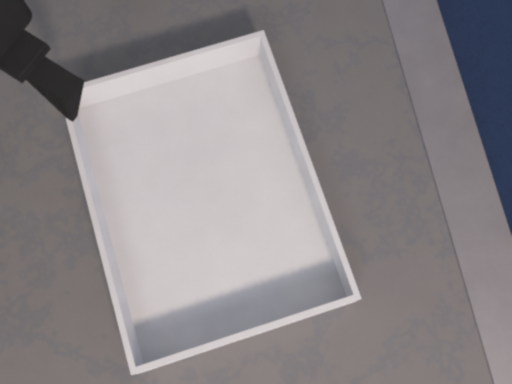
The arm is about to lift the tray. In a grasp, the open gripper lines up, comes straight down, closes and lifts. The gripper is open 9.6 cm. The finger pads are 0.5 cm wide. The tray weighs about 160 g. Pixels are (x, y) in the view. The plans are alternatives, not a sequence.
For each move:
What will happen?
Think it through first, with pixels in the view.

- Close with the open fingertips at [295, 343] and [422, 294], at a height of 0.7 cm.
Way in: clear.
Between the pads: nothing. They close 0.9 cm to the side of it.
Answer: The fingers miss it, and close on air.

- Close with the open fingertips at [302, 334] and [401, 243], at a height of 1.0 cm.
Way in: clear.
The fingers overlap it by 2.1 cm from their tips.
They meet a corner or a slope.
That's too steep for friction to hold.
Answer: It slips out as the fingers close.

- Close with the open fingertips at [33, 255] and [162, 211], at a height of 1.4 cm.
Way in: clear.
The fingers overlap it by 1.8 cm from their tips.
Width at the pads: 0.3 cm
Once gripped, the pads press on it head-on.
Weight: about 160 g
Center of mass: [205, 197], 7.7 cm horizontally from the middle of where it's gripped
The pads can hold that.
Answer: It's held firmly, and lifts cleanly.

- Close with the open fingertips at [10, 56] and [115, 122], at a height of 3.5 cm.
Way in: clear.
Between the pads: nothing. They close 0.3 cm short of it.
Answer: The fingers miss it, and close on air.
